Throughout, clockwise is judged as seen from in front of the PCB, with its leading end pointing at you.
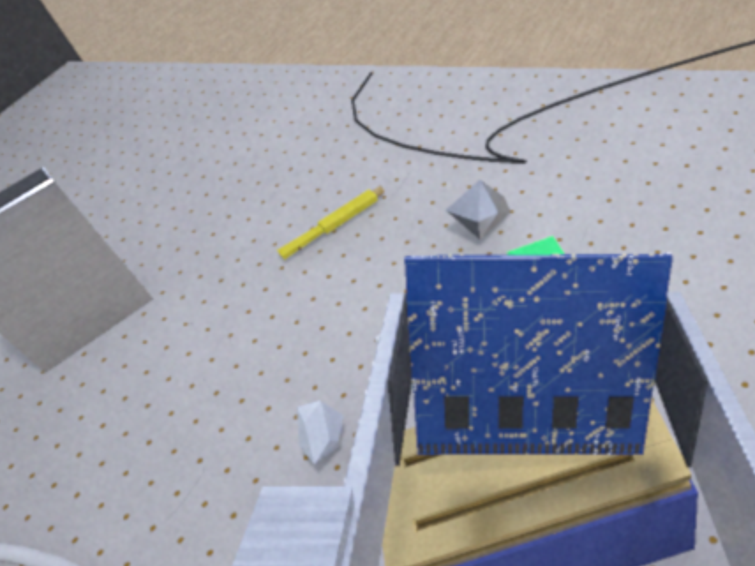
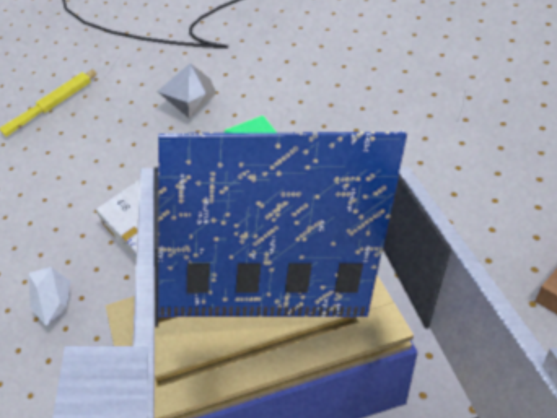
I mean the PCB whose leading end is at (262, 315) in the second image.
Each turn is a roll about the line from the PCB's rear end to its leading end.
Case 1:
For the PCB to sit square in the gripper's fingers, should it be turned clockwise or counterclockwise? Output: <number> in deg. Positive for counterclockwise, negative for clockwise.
0
